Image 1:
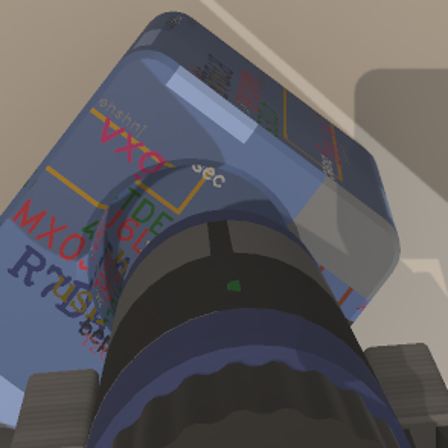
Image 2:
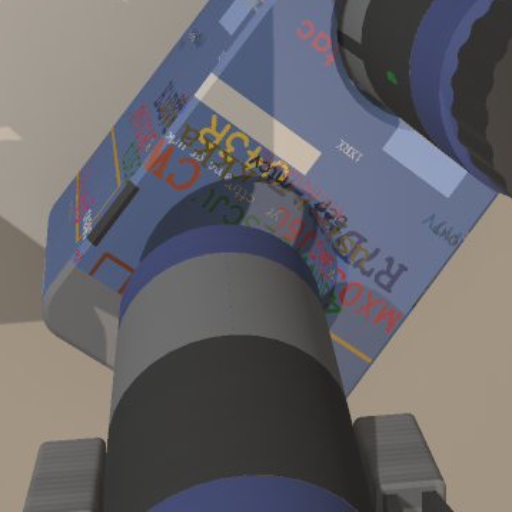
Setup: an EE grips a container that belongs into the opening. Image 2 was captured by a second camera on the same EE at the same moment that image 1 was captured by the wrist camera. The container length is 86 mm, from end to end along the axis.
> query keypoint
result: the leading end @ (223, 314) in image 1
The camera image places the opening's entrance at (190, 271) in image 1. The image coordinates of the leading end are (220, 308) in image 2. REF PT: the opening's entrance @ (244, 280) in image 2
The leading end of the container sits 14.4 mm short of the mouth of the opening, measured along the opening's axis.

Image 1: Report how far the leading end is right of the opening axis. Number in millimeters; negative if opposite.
7
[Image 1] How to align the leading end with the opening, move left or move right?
left
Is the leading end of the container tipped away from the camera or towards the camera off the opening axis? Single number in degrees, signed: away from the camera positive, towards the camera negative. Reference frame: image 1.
8.9
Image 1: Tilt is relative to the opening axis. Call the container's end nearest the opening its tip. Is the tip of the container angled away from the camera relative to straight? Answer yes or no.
yes
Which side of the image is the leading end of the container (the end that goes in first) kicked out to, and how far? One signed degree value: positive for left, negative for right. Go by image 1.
3.8°
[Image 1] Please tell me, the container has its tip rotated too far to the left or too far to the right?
Too far to the left.
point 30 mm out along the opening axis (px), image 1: (173, 351)
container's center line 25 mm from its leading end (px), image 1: (230, 366)
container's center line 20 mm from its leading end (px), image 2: (226, 383)
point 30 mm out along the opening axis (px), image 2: (275, 356)
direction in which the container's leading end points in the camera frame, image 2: [-0.12, -0.27, 0.95]
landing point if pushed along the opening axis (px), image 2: (210, 275)
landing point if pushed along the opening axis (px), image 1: (228, 279)
